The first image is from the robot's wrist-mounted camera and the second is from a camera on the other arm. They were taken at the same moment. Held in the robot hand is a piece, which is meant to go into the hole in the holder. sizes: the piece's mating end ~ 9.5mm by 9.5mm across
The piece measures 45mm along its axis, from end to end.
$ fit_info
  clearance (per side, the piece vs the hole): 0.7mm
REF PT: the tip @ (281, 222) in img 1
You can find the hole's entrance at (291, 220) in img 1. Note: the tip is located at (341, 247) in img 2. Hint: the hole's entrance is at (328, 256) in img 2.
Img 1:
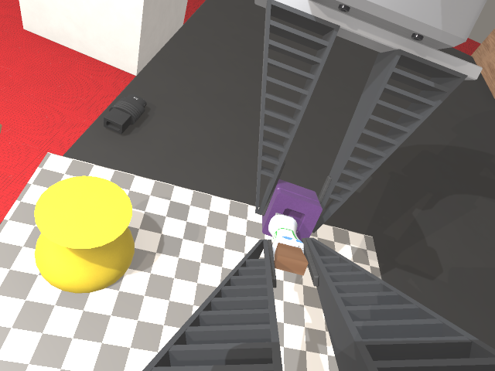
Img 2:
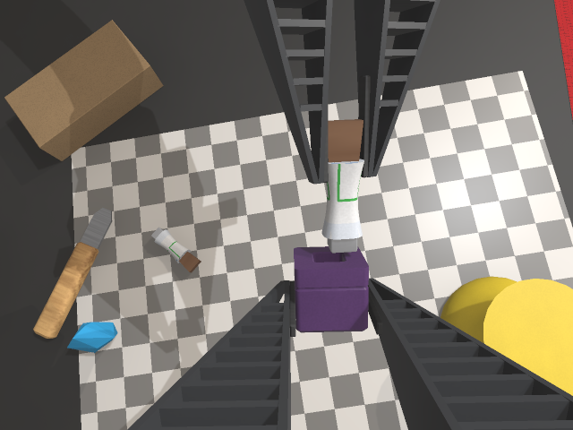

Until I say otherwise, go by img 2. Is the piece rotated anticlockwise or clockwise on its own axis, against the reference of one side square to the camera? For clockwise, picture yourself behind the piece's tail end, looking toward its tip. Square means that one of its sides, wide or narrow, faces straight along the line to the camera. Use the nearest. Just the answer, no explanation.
anticlockwise

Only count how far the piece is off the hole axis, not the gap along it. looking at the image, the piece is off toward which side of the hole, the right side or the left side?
the right side

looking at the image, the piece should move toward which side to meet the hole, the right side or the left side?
the left side

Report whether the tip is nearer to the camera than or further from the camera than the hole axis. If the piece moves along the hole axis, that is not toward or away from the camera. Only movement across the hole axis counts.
further

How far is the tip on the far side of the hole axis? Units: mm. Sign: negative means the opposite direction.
2

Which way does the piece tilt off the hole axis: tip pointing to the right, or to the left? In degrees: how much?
0 deg

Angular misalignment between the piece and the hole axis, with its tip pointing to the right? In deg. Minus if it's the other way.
0

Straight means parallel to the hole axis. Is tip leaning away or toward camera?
away

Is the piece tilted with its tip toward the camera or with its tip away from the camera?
It's tilted 4° with its tip away from the camera.

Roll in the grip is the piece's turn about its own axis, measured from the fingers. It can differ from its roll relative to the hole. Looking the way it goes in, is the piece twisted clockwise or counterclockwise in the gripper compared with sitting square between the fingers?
It's twisted clockwise in the gripper.

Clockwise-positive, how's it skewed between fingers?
+18°

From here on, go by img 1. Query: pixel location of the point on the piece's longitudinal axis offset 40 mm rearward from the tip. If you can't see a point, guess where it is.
(289, 259)

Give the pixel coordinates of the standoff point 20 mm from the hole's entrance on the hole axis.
(295, 239)

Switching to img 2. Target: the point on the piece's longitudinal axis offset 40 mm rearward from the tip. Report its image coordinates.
(342, 136)

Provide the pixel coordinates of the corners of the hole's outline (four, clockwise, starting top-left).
(312, 252), (341, 251), (345, 261), (314, 262)

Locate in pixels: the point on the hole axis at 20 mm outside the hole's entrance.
(327, 202)

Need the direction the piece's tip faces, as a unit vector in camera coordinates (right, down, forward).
[0.04, 0.95, 0.31]

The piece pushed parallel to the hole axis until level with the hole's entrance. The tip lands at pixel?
(341, 254)

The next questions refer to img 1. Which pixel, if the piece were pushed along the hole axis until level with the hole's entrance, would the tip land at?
(281, 220)

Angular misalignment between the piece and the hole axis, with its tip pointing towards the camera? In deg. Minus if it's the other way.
-4

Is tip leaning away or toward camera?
away
